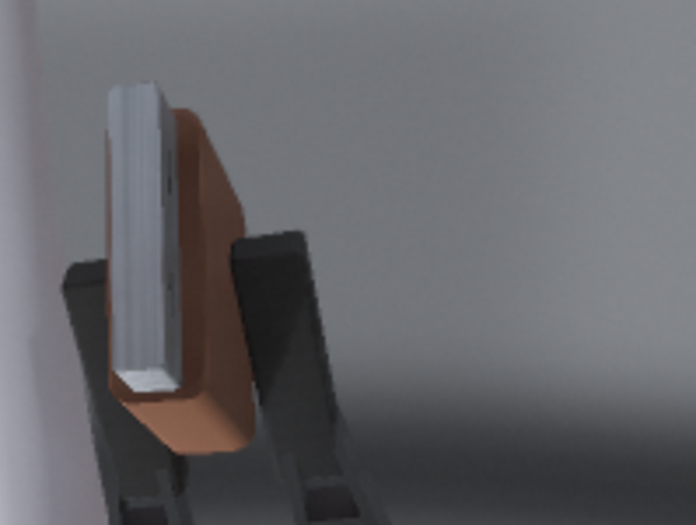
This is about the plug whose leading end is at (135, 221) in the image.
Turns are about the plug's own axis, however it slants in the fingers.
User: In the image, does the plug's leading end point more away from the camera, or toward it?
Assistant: Toward
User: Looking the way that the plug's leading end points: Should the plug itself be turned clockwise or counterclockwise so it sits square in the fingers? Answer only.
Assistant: Clockwise
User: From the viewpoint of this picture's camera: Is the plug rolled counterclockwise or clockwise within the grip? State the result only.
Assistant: Clockwise
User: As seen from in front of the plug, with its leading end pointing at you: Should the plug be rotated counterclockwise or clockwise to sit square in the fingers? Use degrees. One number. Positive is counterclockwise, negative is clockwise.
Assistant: 3
